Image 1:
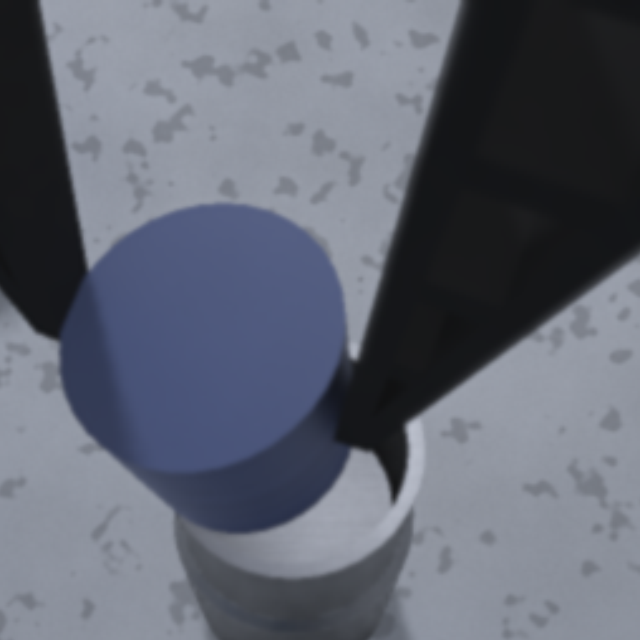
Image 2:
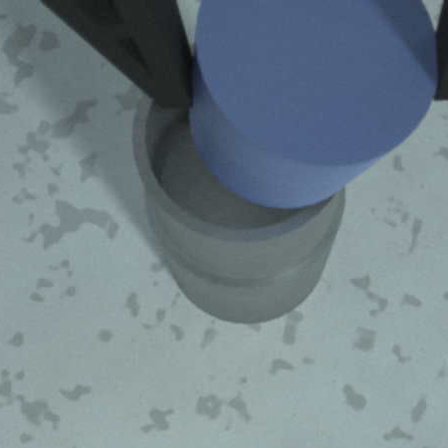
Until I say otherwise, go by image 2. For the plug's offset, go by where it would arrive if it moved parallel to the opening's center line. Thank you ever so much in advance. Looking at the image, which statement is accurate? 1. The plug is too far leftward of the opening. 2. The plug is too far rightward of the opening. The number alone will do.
2

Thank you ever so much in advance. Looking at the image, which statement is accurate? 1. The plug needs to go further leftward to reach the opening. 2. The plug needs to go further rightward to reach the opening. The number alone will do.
1

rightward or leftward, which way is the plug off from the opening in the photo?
rightward

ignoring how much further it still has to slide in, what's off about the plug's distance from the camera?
it's too far

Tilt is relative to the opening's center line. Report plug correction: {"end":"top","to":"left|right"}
{"end":"top","to":"left"}
